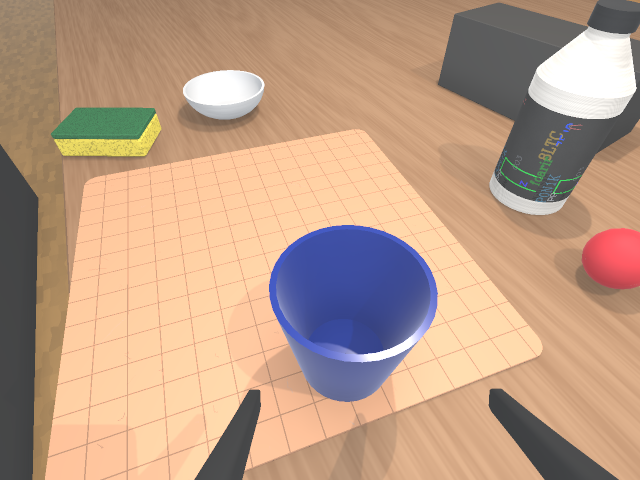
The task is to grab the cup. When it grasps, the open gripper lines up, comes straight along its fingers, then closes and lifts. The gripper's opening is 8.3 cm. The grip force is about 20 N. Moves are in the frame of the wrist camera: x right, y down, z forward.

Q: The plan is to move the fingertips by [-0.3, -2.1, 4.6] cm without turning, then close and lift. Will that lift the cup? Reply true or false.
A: true

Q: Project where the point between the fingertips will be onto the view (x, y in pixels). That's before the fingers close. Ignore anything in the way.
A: [354, 315]

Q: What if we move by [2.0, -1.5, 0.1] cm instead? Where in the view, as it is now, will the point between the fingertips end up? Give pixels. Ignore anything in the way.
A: [428, 357]

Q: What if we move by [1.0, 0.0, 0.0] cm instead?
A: [401, 398]

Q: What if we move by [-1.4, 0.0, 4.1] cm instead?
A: [332, 362]

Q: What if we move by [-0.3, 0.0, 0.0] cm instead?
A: [366, 398]

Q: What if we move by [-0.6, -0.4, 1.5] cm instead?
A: [354, 373]

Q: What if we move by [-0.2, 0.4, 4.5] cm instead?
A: [357, 366]

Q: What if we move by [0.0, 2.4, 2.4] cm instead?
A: [366, 429]
